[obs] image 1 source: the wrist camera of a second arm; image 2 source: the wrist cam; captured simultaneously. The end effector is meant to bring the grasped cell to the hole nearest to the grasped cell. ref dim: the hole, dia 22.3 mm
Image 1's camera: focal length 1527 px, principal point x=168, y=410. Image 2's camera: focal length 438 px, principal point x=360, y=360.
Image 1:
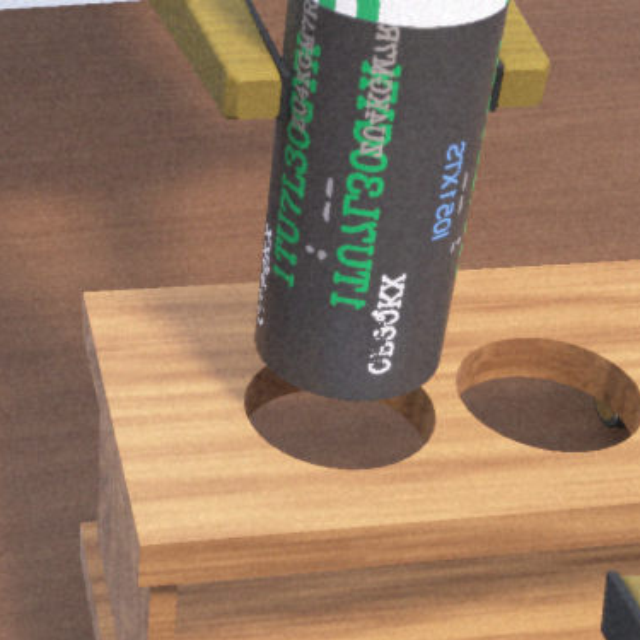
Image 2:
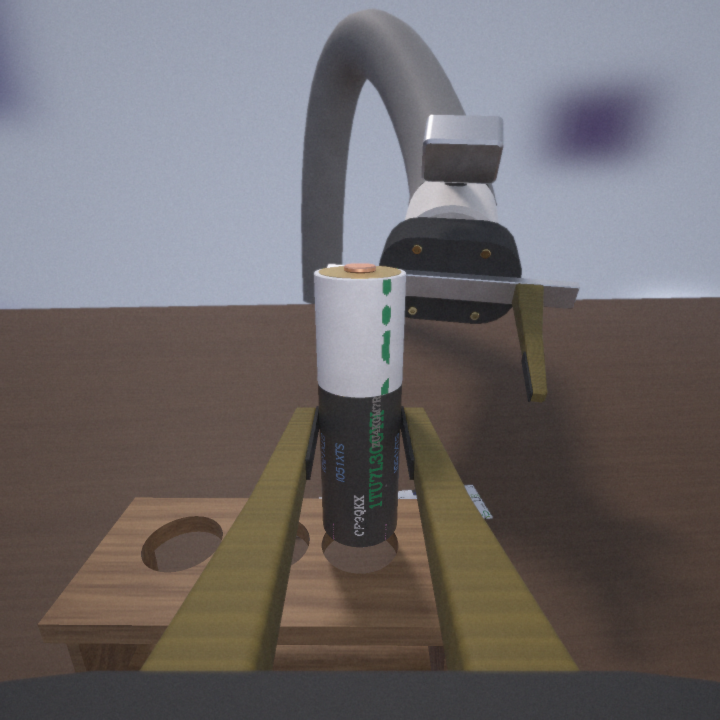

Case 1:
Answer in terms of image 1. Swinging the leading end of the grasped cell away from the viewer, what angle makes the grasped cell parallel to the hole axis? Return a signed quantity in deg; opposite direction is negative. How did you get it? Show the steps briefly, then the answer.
If it were straight, the grasped cell would be seen about 55° from end-on
It's seen about 55° from end-on
Its upper end leans 55 - 55 = 0°
So: 0
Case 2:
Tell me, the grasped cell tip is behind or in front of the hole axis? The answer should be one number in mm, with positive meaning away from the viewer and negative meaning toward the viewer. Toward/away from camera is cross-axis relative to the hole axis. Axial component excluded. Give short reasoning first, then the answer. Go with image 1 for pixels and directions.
Image 1: leading end at x=346, y=346, hole at x=339, y=407
Image 2: leading end at x=360, y=520, hole at x=360, y=542
Let g be the gap along the axis, d the offset away from image 1's camera, and s the offset to the right in image 1
s ≈ -0.2 mm
In image 1 it looks 6.9 mm out along the axis: 0.79 g + 0.61 d = 6.9
In image 2 it looks 5.7 mm out along the axis: 0.74 g - 0.64 d + 0.23 s = 5.7
Solving: g = 8.3 mm, d = 0.6 mm
So: 0.6
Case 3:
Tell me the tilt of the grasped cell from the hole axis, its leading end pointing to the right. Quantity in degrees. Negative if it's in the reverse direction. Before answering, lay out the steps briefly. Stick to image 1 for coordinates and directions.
Leading end at x=346, y=346
30 mm back along its center line: x=381, y=105
If it were straight, that would be at x=382, y=105
The difference has a component of 0.1 px to the left
At about 10.0 px/mm, that's 0.1 / 10.0 = 0.0 mm
Its upper end leans asin(0.0 / 30) = 0° that way
So: 0
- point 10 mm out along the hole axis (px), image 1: x=350, y=337
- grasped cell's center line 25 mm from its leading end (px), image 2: x=360, y=443
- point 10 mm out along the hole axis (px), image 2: x=359, y=514
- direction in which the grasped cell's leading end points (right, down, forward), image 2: [0.00, 0.94, 0.34]
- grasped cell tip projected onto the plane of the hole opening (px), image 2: x=360, y=544
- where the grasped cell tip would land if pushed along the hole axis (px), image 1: x=338, y=404
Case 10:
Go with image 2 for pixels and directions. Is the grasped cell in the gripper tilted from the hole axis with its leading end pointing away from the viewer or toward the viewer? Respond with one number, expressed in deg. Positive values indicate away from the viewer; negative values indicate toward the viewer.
0
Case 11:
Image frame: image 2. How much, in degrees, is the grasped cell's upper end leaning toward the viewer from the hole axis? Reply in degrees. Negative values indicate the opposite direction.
0
